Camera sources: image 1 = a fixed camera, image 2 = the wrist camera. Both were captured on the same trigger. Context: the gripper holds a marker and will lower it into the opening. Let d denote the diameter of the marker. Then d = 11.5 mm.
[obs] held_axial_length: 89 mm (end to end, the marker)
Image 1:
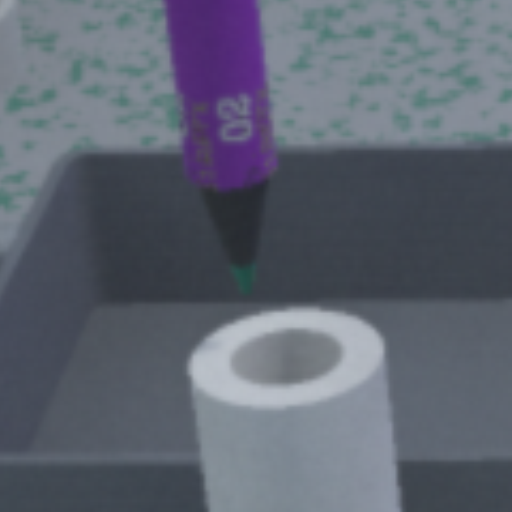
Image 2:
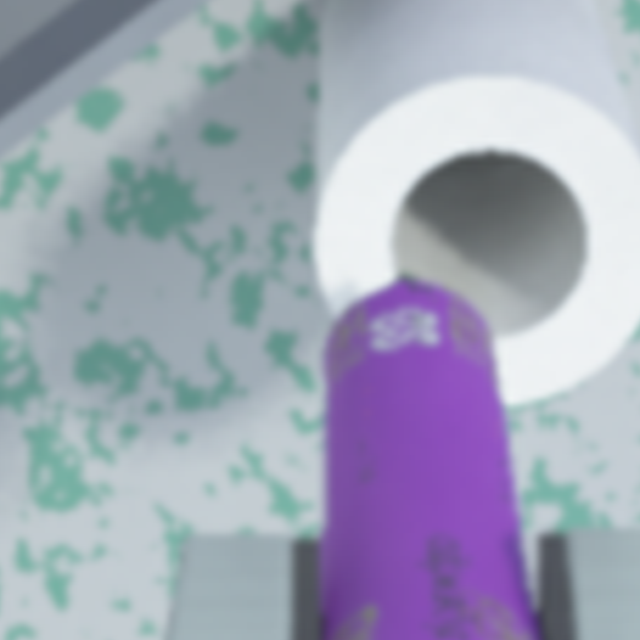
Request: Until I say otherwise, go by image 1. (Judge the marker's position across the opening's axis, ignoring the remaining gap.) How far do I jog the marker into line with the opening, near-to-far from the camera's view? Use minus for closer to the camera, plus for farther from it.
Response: -4.8 mm
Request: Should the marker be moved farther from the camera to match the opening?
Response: No
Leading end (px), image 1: (246, 291)
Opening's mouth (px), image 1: (286, 357)
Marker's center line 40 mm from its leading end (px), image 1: (211, 7)
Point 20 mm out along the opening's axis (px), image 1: (270, 219)
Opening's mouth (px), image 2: (489, 244)
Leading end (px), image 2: (404, 278)
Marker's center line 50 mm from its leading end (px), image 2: (423, 555)
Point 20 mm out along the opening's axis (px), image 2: (502, 334)
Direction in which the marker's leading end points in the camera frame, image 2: [0.02, -0.32, 0.95]
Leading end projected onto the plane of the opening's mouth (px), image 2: (402, 246)
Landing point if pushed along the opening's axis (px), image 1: (253, 343)
